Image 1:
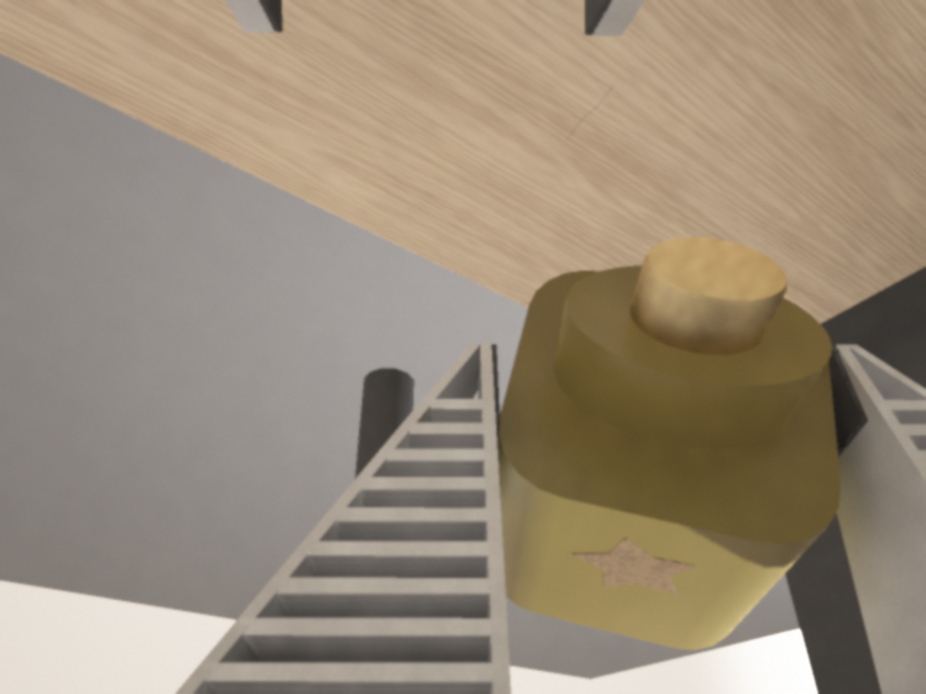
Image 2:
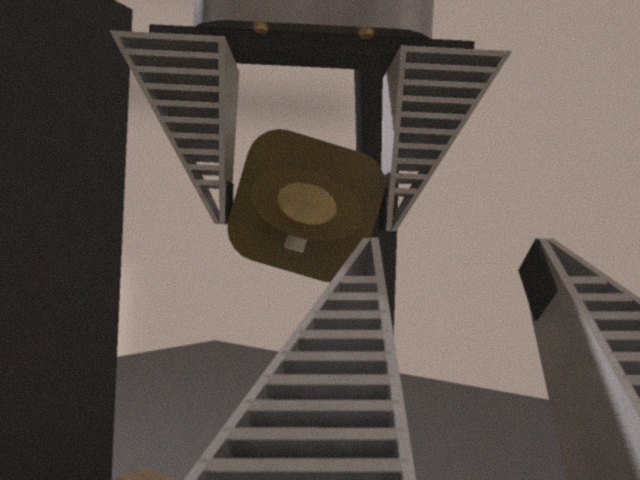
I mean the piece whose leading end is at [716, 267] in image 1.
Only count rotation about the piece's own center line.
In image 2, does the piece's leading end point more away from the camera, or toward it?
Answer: Toward
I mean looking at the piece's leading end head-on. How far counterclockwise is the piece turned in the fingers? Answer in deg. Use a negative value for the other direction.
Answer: -14.3
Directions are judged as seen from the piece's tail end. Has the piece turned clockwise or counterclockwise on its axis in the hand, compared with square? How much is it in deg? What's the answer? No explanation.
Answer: Counterclockwise, 14.3 degrees
